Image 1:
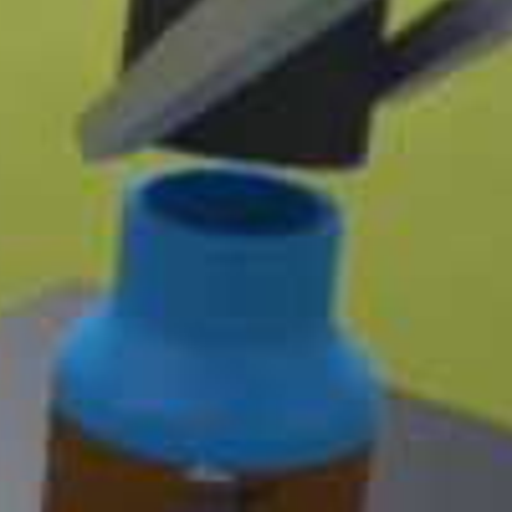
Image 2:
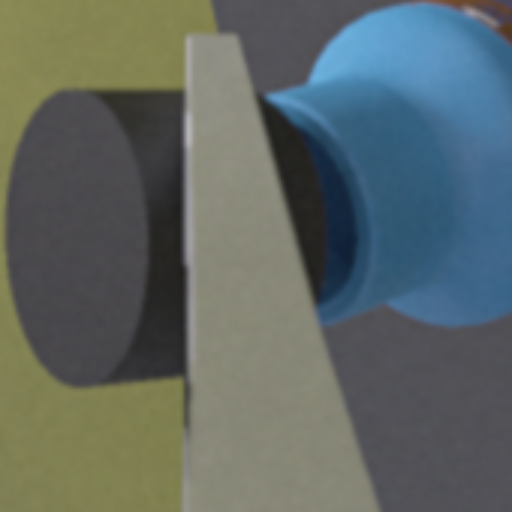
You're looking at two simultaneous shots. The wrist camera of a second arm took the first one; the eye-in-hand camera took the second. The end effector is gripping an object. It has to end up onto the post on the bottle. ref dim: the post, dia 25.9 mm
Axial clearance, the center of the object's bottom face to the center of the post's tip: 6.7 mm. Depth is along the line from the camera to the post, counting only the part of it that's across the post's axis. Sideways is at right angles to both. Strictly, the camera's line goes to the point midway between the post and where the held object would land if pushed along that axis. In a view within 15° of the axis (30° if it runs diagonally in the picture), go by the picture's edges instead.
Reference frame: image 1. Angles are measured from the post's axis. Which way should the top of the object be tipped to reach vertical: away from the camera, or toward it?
toward
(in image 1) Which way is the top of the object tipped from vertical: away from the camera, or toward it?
away
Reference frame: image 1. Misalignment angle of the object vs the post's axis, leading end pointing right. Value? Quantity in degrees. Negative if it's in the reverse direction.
-2
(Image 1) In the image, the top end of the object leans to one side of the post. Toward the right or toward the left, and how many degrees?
Toward the right, 2°
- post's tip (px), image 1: (232, 200)
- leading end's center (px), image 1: (237, 147)
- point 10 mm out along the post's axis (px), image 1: (240, 120)
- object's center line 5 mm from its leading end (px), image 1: (243, 105)
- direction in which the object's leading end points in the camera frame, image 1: [-0.11, 0.98, 0.15]
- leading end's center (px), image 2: (242, 227)
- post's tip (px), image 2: (287, 211)
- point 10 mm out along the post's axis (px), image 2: (219, 234)
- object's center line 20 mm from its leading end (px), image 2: (80, 235)
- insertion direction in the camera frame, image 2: [0.78, -0.13, 0.61]
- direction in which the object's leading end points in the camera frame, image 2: [0.85, 0.06, 0.52]
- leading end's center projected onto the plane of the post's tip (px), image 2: (287, 212)
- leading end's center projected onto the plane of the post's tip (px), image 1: (231, 200)
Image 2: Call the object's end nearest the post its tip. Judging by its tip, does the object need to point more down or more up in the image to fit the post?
up
